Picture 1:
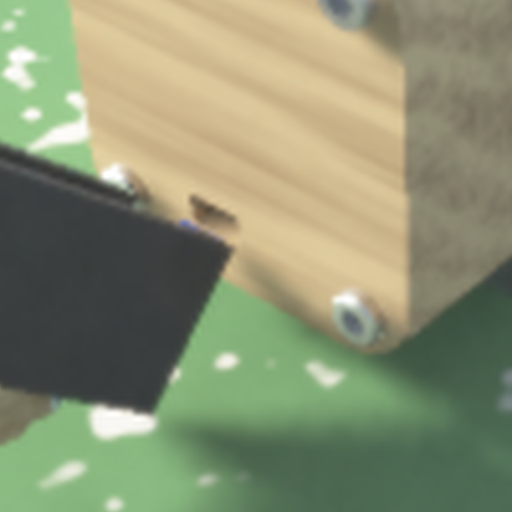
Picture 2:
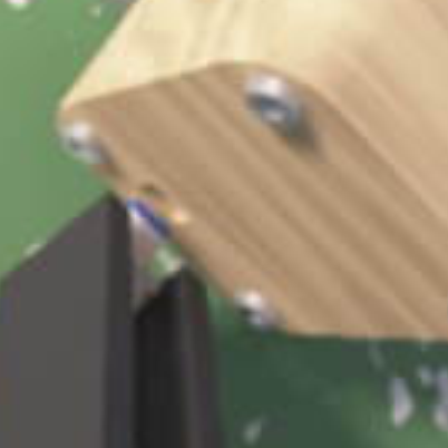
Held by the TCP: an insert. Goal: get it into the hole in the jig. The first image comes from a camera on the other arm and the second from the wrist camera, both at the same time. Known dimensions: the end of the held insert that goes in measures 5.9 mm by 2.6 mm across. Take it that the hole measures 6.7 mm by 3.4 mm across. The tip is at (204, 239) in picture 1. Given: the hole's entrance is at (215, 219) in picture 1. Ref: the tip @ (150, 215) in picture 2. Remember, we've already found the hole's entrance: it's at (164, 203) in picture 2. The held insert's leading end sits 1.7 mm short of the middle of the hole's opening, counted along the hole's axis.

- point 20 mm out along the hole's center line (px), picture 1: (60, 322)
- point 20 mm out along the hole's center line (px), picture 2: (74, 346)
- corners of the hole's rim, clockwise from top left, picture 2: (137, 185), (153, 183), (191, 220), (174, 222)
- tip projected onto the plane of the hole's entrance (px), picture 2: (157, 204)
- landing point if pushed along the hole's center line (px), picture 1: (217, 231)

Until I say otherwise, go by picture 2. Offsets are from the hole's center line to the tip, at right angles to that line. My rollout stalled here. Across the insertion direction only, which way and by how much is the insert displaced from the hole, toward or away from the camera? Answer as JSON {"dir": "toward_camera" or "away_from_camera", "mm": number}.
{"dir": "away_from_camera", "mm": 1.4}

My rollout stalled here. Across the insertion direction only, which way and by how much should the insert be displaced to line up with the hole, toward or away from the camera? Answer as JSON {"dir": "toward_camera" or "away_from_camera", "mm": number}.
{"dir": "toward_camera", "mm": 1.4}

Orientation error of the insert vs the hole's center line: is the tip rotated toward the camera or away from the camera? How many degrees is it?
0°

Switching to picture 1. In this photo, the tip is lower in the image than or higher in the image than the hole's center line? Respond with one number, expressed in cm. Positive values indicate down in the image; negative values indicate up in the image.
0.11

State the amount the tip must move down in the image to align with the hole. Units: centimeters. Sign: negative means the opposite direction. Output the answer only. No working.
-0.11
